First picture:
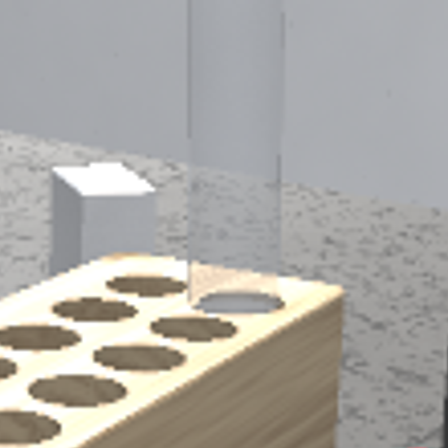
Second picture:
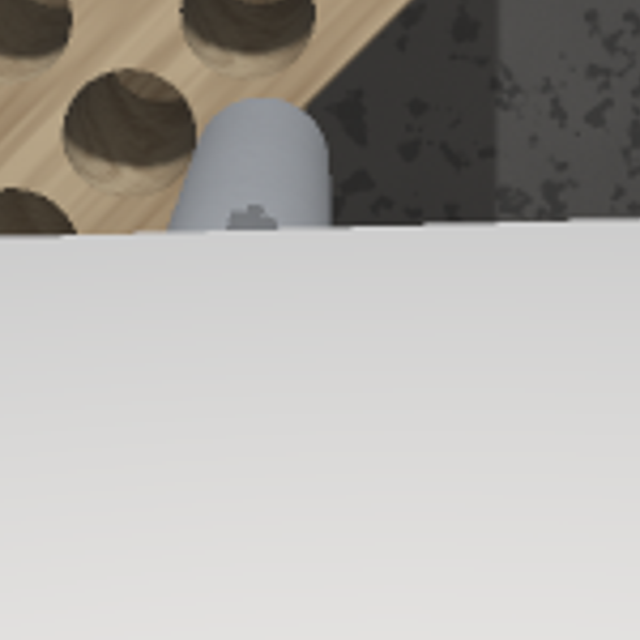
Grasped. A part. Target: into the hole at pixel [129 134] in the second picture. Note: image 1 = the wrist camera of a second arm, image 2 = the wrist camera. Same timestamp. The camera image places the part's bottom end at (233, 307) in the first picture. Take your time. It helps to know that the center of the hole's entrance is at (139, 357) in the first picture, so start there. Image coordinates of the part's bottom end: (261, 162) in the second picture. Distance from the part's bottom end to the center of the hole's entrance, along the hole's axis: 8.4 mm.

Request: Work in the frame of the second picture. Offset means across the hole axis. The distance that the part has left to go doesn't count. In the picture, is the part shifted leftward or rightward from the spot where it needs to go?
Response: It's shifted rightward.

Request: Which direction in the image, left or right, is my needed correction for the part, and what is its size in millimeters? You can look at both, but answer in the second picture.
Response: Left, 16.1 mm

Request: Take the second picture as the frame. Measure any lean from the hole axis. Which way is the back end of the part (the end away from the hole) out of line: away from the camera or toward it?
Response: Toward it
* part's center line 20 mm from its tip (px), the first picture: (234, 191)
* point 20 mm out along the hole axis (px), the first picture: (142, 243)
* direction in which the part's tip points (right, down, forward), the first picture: [0.00, 0.98, 0.19]
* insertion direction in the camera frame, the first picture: [-0.03, 0.96, 0.26]
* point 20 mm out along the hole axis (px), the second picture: (109, 188)
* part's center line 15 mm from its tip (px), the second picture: (257, 193)
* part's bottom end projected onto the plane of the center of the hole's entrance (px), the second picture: (263, 140)
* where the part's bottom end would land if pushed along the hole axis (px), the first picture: (231, 353)
